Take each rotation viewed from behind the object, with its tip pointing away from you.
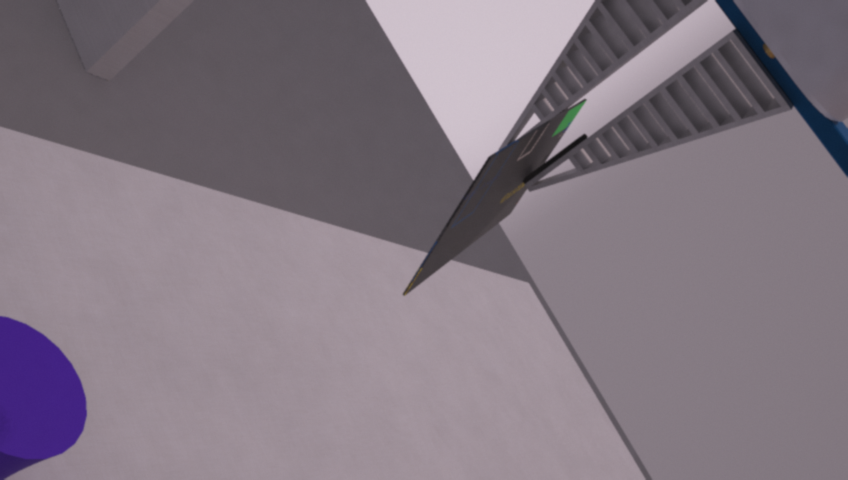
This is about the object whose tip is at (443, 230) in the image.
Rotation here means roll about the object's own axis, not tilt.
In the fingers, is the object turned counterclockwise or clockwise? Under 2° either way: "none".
clockwise
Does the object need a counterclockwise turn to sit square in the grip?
yes
